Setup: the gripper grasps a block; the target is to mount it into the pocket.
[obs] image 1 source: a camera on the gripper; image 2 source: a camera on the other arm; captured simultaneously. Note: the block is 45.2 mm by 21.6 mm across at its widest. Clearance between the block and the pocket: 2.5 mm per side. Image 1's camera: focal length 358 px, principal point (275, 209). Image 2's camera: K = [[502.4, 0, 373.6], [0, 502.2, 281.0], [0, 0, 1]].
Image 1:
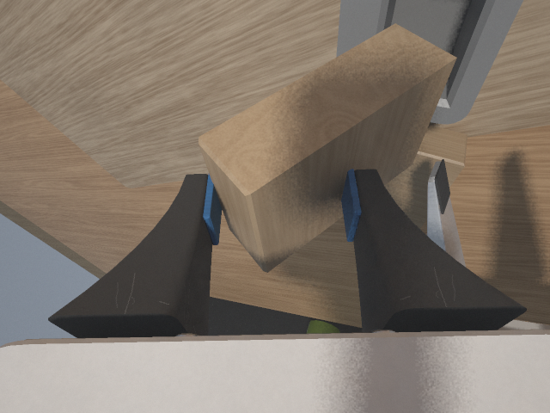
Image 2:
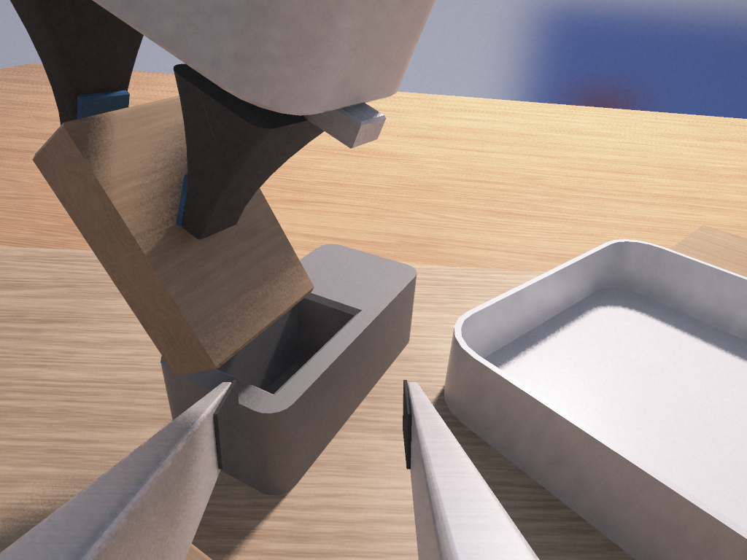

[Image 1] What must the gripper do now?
Tilt the block's back end 33 degrees right, pivoting on its tip. Shift the block 17.7 mm towards the camera. Then guide it straight in.

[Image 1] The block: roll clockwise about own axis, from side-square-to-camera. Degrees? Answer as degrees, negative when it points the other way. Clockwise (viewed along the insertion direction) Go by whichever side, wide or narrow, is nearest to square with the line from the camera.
-30
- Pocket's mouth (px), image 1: (427, 30)
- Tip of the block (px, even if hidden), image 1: (406, 101)
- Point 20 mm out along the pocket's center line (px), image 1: (418, 67)
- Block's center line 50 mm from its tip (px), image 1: (290, 179)
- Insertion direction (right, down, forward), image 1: [0.34, -0.79, 0.51]
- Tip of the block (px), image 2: (250, 330)
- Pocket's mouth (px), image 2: (286, 333)
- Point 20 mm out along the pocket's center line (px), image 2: (284, 284)
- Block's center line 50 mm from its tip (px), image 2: (162, 184)
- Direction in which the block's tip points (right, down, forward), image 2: [0.44, 0.86, 0.24]
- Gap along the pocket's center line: 12.1 mm
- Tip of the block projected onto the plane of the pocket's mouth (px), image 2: (253, 360)
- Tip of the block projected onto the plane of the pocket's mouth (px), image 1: (412, 79)

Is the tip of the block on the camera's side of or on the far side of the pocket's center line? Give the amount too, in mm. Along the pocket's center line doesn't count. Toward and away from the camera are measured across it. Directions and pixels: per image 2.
Camera's side, 13.4 mm

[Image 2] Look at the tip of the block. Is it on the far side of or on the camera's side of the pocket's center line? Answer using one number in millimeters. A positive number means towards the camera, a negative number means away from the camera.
13.4

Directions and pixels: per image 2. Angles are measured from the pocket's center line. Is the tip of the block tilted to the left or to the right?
The tip is tilted to the right.

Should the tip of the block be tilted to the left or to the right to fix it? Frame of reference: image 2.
The tip should be tilted to the left.
